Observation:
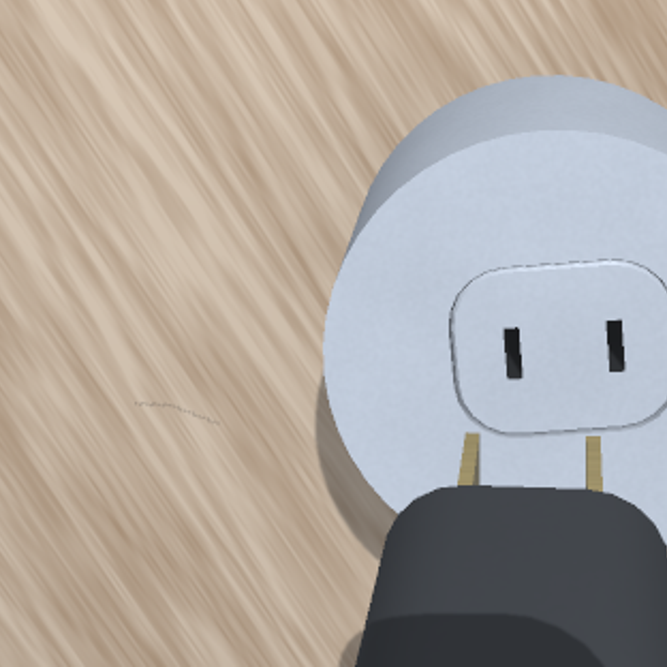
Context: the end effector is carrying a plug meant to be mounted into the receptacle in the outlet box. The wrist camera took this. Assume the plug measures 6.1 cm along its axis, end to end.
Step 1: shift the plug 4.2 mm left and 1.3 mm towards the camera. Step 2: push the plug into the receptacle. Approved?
No. That move goes the wrong way. Swing the plug's back end 3.0° right, pivoting on its tip. Turn it 4.2° counterclockwise, as seen from its back end. Move the plug 4.2 mm right and 1.3 mm towards the camera. Then push it straight in.
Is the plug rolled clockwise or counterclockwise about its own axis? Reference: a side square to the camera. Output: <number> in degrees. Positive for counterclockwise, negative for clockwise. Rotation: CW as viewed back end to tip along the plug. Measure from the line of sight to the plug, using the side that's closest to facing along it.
3.2
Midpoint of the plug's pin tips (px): (533, 459)
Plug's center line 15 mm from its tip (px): (527, 567)
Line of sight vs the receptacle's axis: 30.3°
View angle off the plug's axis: 35.4°
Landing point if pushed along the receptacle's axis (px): (530, 361)
